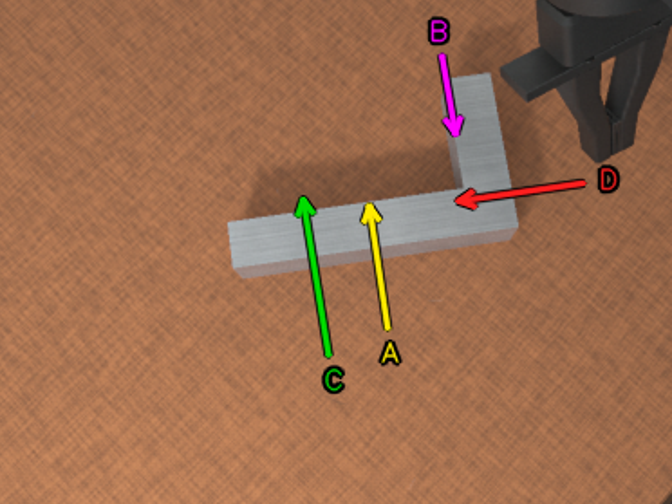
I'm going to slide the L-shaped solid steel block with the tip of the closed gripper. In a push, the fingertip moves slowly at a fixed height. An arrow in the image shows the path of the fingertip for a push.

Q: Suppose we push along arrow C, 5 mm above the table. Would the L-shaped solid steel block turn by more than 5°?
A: Yes
